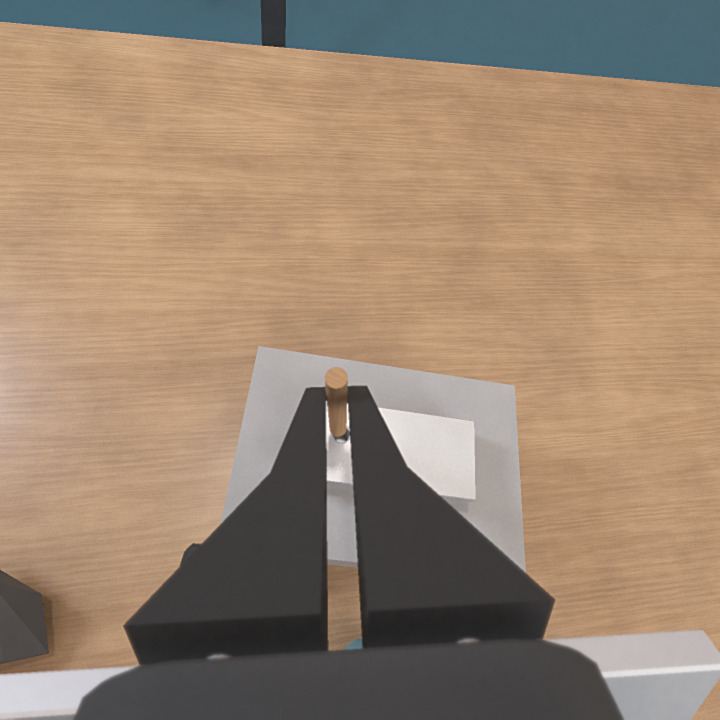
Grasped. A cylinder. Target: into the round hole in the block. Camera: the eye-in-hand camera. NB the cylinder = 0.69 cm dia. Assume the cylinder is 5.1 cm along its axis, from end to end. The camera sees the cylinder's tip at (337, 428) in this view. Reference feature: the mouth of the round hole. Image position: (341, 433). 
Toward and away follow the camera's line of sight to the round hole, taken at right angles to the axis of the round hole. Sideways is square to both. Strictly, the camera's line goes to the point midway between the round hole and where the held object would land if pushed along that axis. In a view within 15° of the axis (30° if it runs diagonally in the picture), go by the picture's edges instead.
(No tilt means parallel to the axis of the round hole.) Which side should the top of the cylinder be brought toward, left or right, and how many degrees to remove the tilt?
Right, 7°
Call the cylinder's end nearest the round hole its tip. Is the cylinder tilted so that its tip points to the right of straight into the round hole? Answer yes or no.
yes
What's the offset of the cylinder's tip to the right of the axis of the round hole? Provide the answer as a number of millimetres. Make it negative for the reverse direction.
-2.3
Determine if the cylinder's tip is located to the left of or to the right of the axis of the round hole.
left
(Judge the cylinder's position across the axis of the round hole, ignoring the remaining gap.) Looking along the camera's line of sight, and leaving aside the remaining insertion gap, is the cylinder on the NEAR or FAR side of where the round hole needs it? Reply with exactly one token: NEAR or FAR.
NEAR
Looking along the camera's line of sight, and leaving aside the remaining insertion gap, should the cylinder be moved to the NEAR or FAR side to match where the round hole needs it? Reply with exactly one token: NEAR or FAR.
FAR
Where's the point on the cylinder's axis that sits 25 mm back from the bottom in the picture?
(337, 407)
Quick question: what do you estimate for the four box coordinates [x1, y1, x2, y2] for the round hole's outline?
[333, 425, 350, 442]
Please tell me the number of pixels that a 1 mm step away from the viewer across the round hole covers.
2.3
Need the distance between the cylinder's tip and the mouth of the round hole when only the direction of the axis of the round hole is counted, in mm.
8.8
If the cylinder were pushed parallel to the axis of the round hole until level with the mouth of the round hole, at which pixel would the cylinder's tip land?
(335, 434)
